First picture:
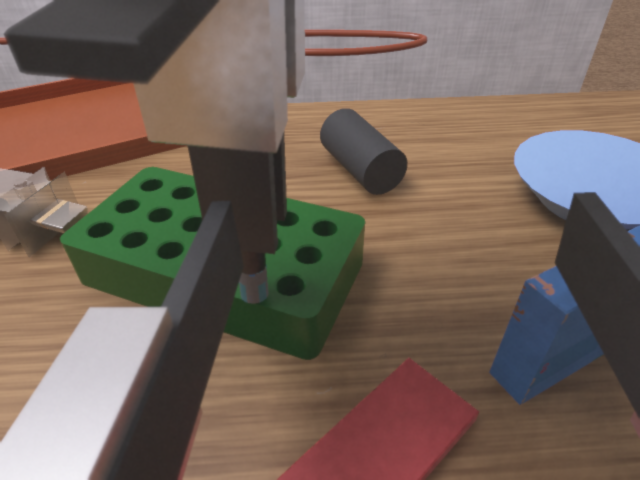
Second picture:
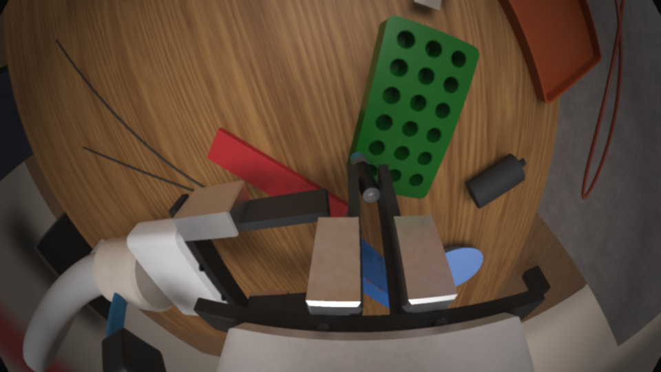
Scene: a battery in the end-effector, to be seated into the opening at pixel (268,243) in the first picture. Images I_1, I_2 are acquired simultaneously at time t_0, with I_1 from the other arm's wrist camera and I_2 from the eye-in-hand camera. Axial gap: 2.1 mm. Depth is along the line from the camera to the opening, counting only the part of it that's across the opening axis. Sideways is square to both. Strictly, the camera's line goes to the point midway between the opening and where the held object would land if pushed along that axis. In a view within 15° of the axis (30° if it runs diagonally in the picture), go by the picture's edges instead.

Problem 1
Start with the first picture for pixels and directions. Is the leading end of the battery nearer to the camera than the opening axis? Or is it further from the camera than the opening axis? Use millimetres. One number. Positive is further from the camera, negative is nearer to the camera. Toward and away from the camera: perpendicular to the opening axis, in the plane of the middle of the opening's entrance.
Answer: -30.8
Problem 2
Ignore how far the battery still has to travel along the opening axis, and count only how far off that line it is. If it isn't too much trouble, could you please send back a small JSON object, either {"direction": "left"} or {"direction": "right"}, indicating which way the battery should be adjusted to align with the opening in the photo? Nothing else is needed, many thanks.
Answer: {"direction": "right"}
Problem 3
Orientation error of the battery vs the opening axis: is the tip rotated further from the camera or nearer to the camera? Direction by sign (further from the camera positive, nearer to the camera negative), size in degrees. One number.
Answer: -5
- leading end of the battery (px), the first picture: (254, 294)
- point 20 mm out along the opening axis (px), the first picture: (264, 206)
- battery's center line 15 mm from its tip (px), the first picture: (251, 263)
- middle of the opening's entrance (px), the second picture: (402, 153)
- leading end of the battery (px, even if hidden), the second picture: (357, 158)
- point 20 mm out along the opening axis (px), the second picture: (409, 167)
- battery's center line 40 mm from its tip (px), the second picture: (369, 191)
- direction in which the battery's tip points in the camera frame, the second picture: [-0.07, -0.54, 0.84]
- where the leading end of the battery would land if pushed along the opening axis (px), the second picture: (357, 157)
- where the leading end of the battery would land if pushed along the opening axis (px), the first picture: (255, 298)
